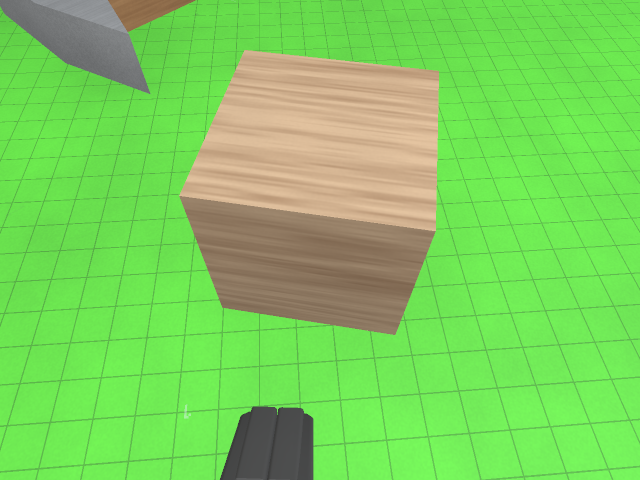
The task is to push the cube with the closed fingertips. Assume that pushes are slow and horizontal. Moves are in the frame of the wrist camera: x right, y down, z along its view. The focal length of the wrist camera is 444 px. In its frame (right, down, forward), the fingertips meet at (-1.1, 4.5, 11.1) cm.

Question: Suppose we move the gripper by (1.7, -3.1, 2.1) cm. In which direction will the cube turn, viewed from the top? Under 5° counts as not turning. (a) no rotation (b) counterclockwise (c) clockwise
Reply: b

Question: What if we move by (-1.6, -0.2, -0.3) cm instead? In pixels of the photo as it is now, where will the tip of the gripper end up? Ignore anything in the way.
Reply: (208, 416)
